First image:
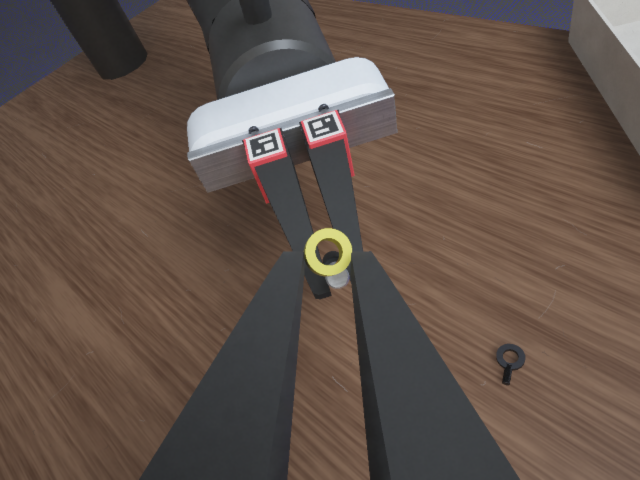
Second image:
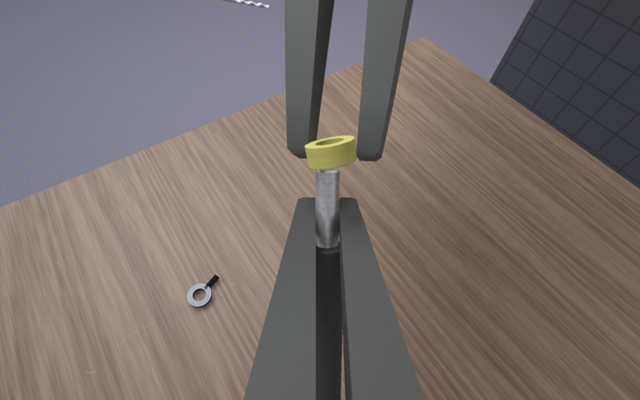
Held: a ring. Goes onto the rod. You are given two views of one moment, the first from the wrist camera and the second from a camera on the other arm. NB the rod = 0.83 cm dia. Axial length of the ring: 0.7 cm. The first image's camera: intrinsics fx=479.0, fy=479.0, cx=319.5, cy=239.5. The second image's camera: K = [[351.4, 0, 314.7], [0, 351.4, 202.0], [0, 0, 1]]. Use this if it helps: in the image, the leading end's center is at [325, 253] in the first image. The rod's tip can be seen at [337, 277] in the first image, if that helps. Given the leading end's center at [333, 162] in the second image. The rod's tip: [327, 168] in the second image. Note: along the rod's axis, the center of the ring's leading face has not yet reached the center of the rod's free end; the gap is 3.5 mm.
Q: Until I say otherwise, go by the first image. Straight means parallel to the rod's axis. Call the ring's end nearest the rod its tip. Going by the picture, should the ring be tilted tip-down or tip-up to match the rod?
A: tip-up
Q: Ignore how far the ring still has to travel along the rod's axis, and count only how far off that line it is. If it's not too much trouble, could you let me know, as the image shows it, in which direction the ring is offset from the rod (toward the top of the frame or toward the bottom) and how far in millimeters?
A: Toward the top of the frame, 8.2 mm
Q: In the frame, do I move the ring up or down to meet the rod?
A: down
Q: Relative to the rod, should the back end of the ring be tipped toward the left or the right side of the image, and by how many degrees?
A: Toward the left side, 9 degrees
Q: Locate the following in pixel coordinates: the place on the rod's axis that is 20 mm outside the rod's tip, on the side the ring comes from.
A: [338, 282]
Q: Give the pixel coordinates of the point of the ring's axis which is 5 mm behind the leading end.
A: [328, 252]
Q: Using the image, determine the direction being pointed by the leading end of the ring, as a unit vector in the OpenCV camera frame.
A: [-0.14, 0.13, 0.98]
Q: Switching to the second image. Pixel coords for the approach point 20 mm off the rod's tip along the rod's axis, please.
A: [328, 107]
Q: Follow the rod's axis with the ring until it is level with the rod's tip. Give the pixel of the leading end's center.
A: [333, 173]
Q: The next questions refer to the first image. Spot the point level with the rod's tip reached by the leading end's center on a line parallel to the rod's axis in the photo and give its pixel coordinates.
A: [325, 253]
